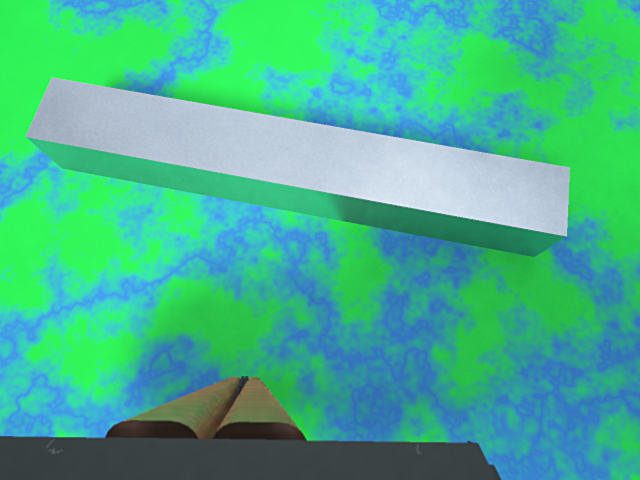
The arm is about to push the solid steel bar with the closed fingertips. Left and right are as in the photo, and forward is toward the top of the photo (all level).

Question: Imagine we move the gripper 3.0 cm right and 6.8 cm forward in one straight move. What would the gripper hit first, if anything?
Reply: The solid steel bar
